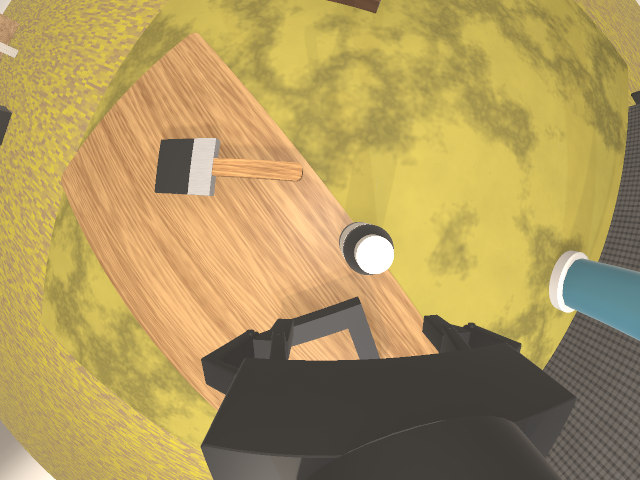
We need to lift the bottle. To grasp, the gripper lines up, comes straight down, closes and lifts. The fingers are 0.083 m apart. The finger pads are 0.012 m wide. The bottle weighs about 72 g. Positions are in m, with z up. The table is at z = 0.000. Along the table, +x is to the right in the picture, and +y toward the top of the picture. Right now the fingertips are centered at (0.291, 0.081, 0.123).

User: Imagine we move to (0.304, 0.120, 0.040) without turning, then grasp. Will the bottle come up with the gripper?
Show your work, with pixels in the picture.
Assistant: Open fingertips: (317, 247) and (407, 247)
Their height above the table: 0.040 m
Way in: clear.
The fingers overlap it by 0.047 m from their tips.
Width at the pads: 0.041 m
Once gripped, the pads press on it head-on.
Weight: about 72 g
Center of mass: (364, 246), 0.001 m horizontally from the middle of where it's gripped
The pads can hold that.
Answer: Yes.

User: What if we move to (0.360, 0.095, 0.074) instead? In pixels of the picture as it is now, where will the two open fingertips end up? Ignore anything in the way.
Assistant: (387, 284) and (476, 280)

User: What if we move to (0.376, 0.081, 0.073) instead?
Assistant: (404, 300) and (488, 294)
